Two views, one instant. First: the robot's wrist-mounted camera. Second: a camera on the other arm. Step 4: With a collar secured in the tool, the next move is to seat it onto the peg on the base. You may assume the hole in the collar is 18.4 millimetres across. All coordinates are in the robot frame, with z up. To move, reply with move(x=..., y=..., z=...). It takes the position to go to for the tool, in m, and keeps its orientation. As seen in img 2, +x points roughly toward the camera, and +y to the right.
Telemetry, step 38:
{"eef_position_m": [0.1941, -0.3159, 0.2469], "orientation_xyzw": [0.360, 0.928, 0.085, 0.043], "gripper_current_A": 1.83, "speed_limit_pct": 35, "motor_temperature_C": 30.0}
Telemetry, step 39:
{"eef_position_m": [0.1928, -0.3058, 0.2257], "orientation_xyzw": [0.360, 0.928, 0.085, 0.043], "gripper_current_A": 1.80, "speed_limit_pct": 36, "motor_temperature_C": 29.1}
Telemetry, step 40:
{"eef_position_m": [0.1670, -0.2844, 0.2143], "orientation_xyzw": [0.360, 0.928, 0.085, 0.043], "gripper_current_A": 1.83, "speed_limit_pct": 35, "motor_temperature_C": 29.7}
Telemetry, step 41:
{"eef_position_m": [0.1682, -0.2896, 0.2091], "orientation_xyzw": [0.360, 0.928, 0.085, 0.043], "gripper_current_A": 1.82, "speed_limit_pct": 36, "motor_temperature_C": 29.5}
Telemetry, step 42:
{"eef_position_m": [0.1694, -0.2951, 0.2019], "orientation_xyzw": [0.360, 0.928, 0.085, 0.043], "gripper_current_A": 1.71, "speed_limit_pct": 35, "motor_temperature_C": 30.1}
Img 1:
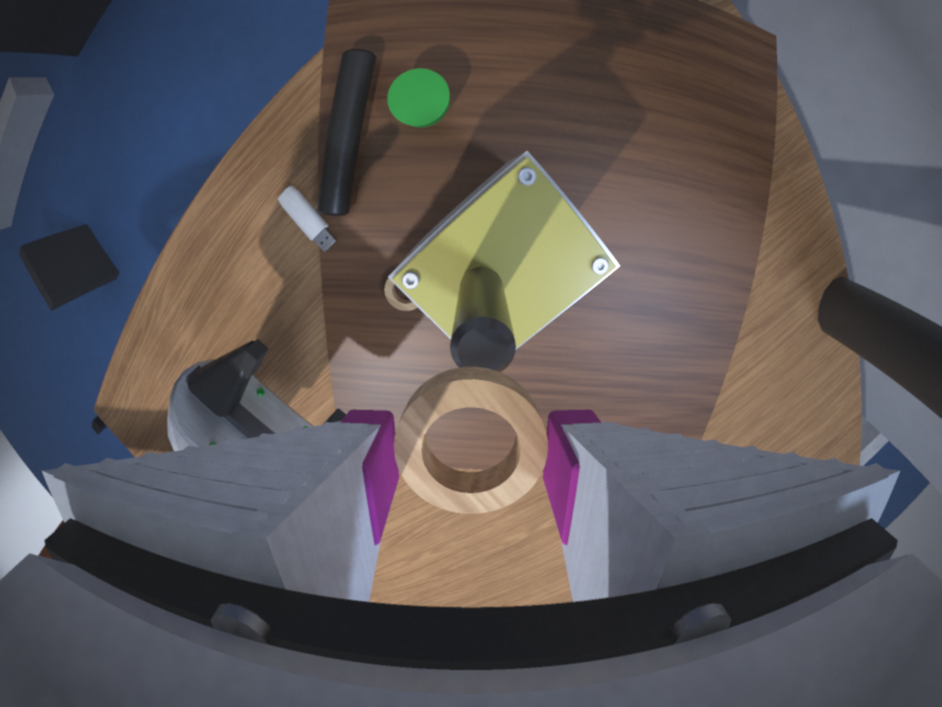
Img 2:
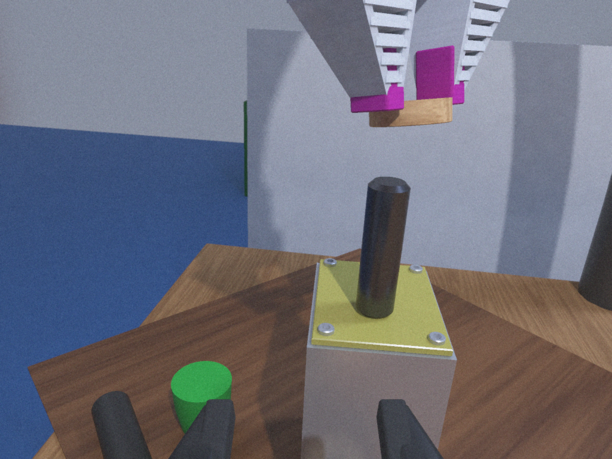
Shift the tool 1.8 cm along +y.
move(x=0.1694, y=-0.2771, z=0.2019)

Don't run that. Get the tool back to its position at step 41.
move(x=0.1682, y=-0.2896, z=0.2091)
